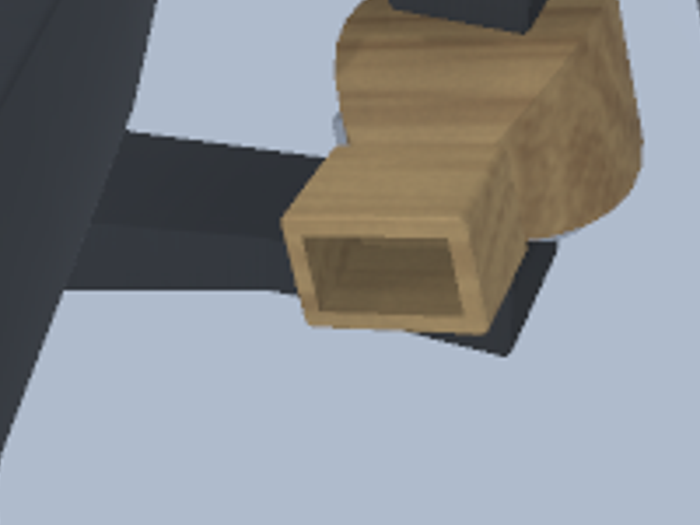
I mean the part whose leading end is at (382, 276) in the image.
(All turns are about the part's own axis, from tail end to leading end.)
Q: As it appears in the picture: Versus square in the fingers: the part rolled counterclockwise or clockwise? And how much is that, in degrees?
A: 13.5° counterclockwise
